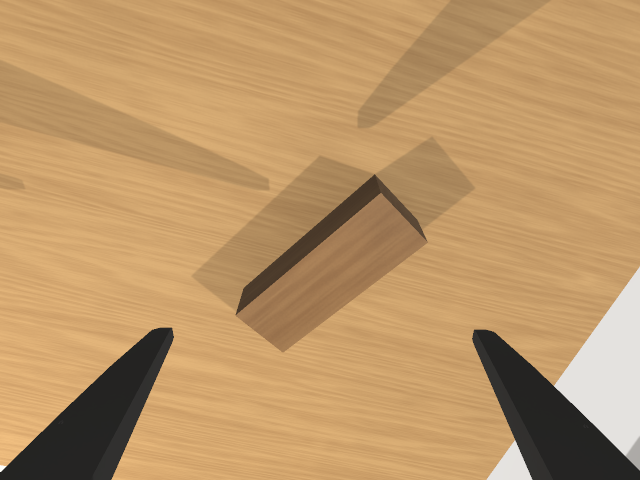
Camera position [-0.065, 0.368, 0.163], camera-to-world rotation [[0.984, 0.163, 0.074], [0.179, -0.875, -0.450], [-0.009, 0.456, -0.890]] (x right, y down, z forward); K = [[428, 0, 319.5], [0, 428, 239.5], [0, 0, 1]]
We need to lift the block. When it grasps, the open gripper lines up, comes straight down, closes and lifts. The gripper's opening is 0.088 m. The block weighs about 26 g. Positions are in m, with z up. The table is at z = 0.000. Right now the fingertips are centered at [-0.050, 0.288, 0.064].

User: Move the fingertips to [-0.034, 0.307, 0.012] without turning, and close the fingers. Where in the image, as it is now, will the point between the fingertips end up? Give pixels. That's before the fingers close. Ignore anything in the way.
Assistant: [374, 211]

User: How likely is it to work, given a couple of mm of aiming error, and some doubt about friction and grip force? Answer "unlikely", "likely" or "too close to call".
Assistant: unlikely

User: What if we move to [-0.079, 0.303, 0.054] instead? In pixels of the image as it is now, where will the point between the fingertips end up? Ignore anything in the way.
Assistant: [235, 254]

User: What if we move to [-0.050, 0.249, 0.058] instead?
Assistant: [302, 410]
